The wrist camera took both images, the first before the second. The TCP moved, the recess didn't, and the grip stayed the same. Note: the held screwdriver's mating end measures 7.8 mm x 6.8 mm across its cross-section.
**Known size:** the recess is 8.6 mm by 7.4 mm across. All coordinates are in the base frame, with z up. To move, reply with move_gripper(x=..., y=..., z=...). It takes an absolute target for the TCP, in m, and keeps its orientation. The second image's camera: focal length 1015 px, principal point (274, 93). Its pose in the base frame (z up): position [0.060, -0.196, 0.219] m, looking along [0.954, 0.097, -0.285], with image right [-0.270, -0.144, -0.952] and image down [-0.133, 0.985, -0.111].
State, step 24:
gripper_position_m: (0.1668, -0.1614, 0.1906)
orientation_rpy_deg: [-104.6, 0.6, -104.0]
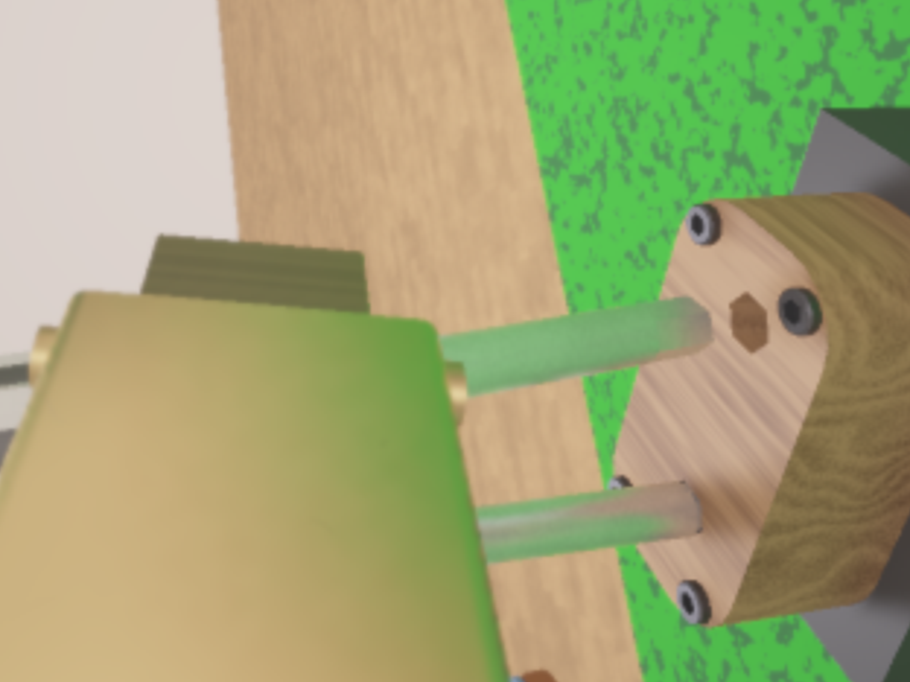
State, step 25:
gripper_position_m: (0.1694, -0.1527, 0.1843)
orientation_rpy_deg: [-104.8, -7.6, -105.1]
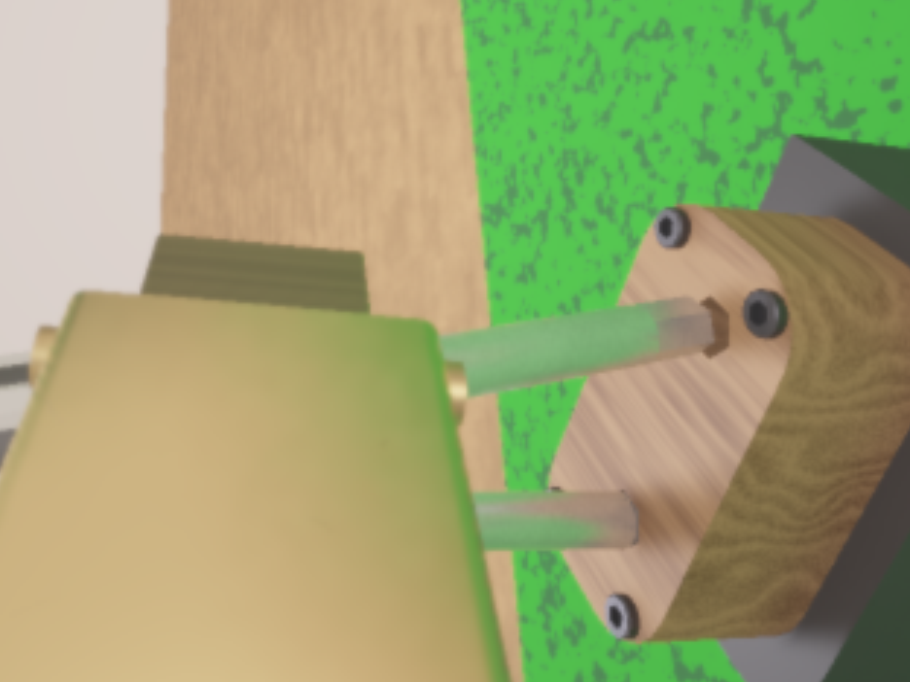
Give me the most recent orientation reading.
[-104.8, -7.6, -105.1]

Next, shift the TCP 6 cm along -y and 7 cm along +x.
move_gripper(x=0.2394, y=-0.2127, z=0.1843)

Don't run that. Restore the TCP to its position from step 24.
move_gripper(x=0.1668, y=-0.1614, z=0.1906)
